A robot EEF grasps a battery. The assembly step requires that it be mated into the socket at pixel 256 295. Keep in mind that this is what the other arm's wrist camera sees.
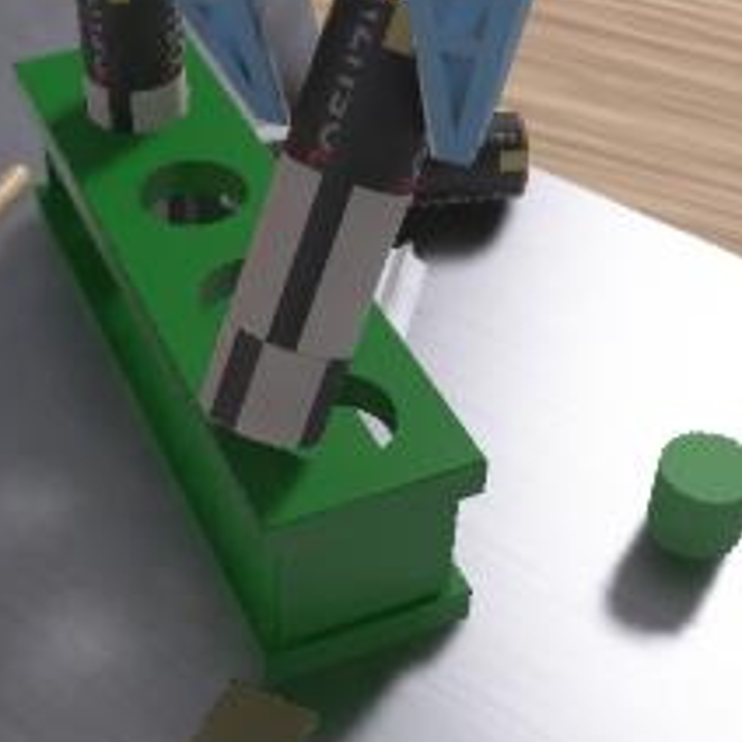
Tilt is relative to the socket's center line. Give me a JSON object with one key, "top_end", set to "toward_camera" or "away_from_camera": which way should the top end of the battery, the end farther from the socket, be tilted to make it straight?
{"top_end": "toward_camera"}

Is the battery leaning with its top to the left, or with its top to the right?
Top to the right

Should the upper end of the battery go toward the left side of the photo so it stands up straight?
Yes

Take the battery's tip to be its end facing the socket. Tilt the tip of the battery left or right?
Right

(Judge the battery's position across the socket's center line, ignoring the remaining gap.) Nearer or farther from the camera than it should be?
nearer

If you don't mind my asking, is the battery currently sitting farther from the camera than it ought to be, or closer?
closer

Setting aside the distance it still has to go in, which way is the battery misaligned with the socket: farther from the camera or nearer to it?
Nearer
